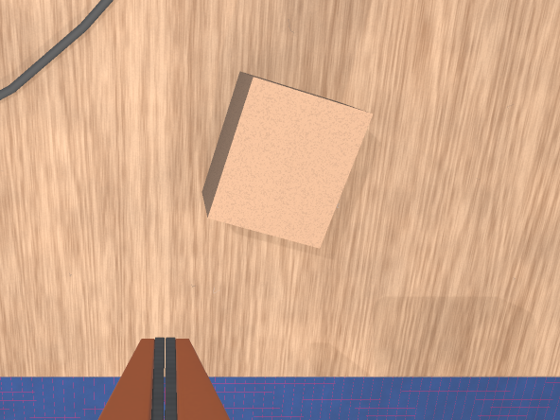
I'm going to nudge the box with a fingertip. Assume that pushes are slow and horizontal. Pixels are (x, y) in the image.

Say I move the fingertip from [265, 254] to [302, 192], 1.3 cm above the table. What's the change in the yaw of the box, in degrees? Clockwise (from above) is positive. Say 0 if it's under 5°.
-22
